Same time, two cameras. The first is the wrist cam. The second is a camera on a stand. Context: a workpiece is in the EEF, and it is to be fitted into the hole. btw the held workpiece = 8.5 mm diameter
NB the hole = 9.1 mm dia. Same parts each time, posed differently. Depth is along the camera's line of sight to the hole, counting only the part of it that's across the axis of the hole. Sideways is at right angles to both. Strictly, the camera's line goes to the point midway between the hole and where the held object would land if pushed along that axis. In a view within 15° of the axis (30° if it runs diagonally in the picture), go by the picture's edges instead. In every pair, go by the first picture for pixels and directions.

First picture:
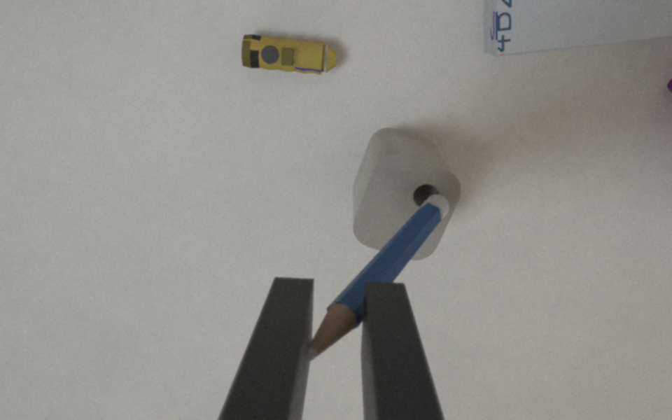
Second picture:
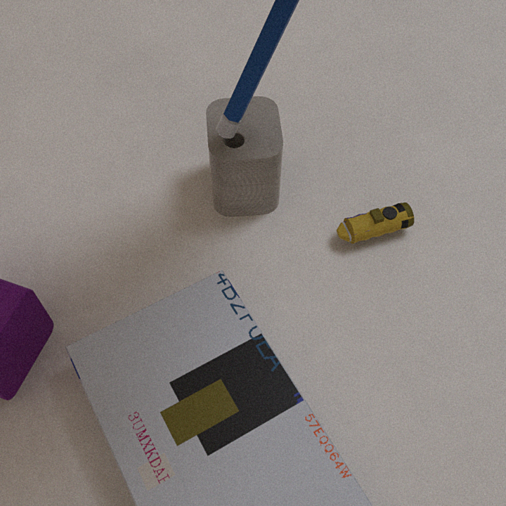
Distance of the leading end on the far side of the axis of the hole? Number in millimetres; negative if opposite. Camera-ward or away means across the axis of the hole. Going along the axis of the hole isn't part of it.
3.0
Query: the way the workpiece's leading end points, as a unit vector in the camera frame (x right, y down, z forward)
[0.44, -0.34, 0.83]
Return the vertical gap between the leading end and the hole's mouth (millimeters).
4.1

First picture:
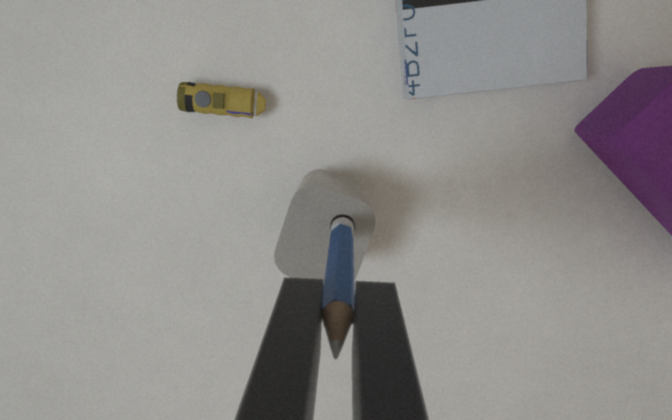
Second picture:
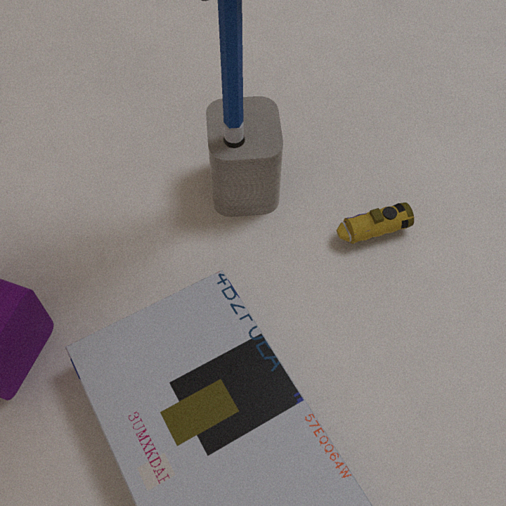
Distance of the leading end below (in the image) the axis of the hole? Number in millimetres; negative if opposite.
0.2
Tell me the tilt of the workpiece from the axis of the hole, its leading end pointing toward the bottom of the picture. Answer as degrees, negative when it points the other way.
0
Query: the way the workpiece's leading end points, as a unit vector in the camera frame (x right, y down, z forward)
[0.02, -0.22, 0.97]
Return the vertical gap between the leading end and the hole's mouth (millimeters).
1.2
